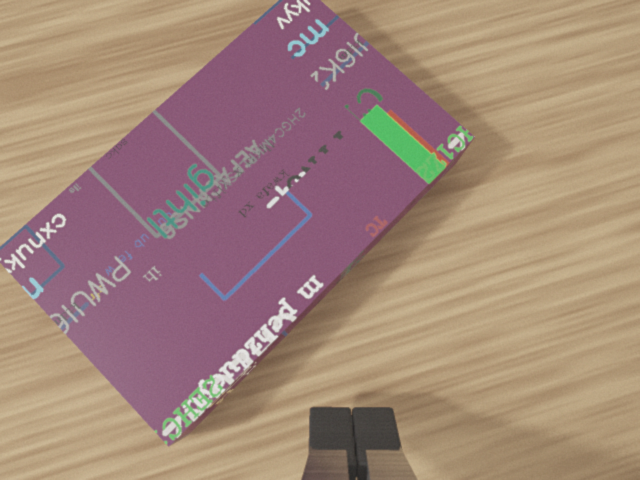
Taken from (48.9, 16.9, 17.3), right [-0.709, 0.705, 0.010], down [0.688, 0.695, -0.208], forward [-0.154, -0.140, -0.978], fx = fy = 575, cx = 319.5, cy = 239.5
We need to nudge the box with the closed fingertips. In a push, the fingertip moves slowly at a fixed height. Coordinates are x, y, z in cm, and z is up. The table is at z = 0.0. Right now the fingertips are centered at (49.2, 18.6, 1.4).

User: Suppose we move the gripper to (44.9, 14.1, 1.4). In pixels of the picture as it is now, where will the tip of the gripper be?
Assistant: (345, 192)

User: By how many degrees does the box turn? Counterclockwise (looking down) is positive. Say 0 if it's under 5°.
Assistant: 21

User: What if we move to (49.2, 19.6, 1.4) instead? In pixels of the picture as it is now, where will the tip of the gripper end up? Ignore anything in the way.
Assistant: (379, 446)
